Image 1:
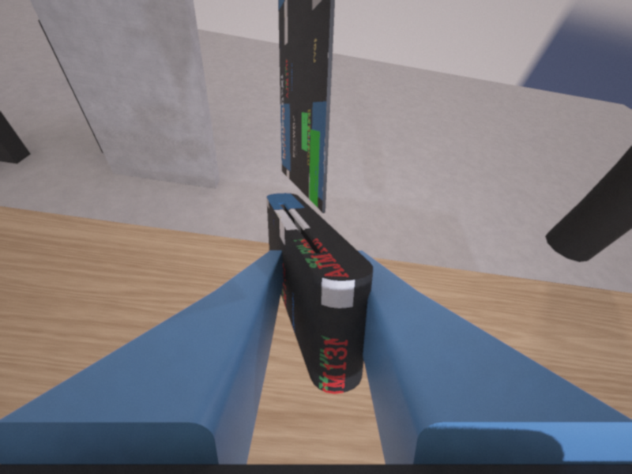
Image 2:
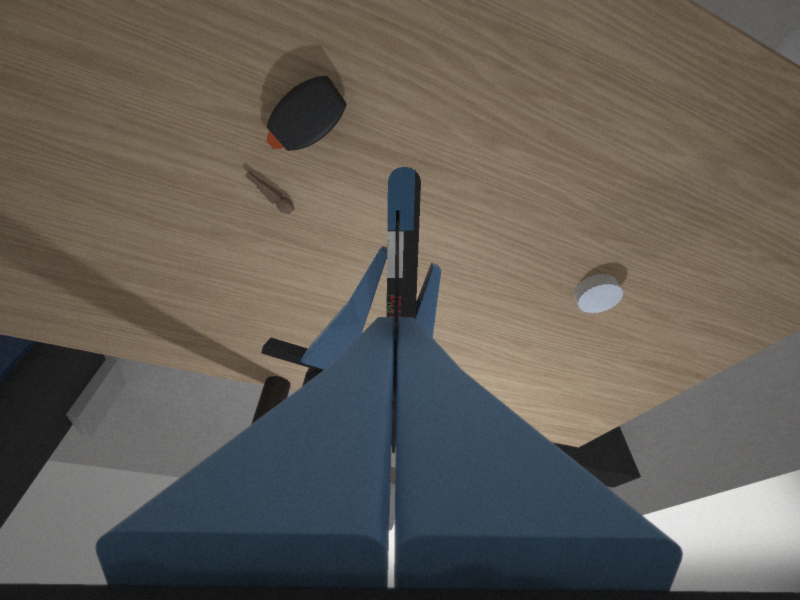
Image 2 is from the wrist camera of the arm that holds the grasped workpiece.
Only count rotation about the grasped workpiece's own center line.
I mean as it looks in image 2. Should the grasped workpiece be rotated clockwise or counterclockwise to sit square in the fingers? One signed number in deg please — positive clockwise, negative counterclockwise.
0.0
